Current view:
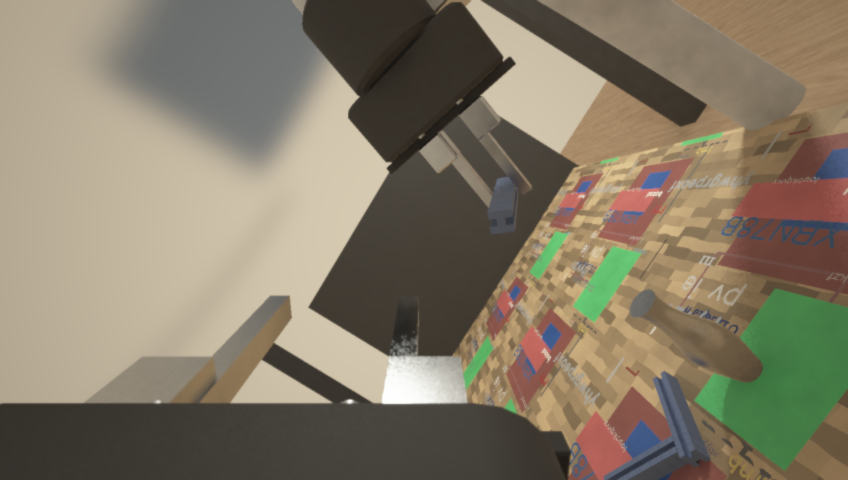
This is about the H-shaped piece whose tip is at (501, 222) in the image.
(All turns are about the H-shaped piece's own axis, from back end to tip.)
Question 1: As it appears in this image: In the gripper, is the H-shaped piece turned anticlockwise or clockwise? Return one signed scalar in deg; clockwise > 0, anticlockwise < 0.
29
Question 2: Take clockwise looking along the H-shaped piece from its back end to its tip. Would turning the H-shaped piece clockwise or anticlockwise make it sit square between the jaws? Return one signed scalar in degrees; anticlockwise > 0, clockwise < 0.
-29
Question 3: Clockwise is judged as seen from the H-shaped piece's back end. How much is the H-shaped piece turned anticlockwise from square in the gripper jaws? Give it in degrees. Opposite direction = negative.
29
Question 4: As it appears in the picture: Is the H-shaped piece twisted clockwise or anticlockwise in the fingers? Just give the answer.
clockwise
